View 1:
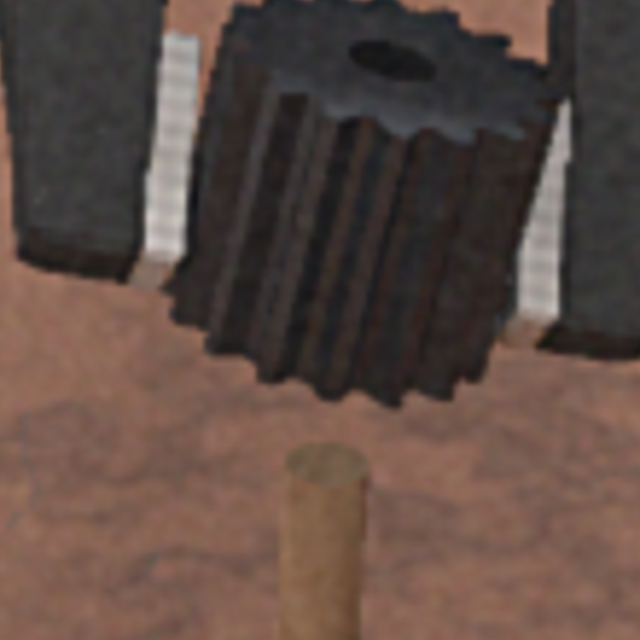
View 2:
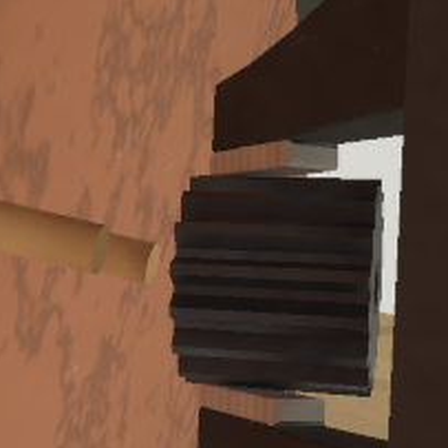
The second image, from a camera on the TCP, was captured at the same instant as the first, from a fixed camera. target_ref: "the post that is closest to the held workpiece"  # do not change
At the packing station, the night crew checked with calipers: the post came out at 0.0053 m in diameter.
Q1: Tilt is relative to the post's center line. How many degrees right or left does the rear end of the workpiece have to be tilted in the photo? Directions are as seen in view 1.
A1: 11° left.
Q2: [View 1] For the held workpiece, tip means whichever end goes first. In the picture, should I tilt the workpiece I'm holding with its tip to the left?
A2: No
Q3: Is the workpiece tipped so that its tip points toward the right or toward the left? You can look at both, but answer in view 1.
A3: Its tip points toward the left.
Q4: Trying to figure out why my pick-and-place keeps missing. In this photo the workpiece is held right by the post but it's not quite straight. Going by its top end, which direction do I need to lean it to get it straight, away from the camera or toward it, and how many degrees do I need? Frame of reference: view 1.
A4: Toward the camera, 2°
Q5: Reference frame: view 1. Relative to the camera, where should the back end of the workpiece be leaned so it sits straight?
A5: Toward the camera
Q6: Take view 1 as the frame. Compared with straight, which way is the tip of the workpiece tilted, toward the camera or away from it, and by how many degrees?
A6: Toward the camera, 2°
